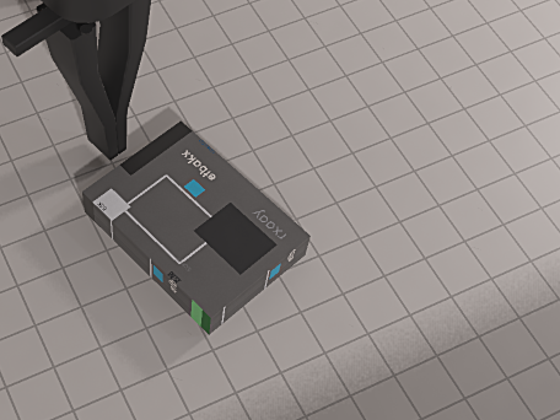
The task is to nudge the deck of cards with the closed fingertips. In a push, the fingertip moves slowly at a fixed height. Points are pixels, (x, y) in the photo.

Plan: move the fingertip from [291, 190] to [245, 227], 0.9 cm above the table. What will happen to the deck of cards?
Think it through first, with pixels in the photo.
In the photo, it goes mostly left.
The center of mass is at [194, 223].
The push's line passes below the center of mass.
Pushing left, below the center of mass, turns it clockwise.
Answer: It slides, and turns clockwise by about 10° (seen from above).
